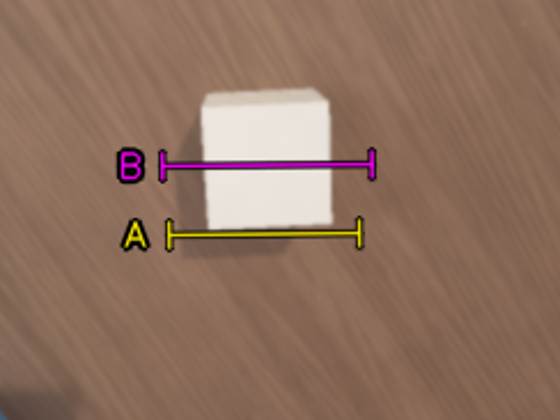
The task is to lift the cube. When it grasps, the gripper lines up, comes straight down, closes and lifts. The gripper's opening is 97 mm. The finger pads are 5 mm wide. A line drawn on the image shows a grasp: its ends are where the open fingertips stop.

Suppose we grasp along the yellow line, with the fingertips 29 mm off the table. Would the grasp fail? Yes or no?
Yes
